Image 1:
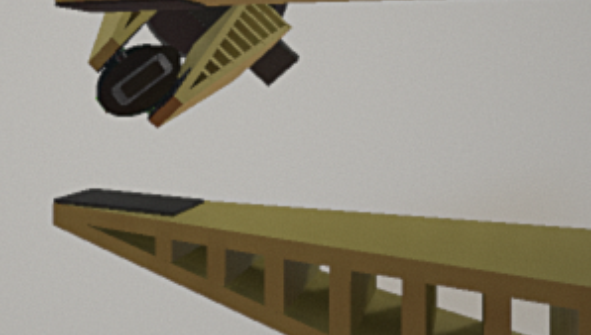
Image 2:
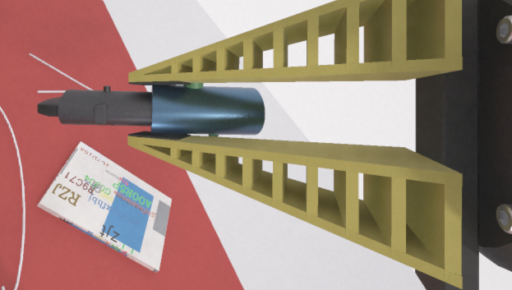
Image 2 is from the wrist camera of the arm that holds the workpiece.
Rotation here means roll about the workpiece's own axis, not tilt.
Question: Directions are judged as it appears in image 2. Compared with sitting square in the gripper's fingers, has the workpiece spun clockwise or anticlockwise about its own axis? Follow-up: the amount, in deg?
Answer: anticlockwise, 10°

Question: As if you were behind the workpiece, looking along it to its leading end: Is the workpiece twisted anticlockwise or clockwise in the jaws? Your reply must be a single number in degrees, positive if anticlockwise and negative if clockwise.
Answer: 10

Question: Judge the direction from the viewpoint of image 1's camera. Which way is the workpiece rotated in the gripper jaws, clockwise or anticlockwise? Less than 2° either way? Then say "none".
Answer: clockwise
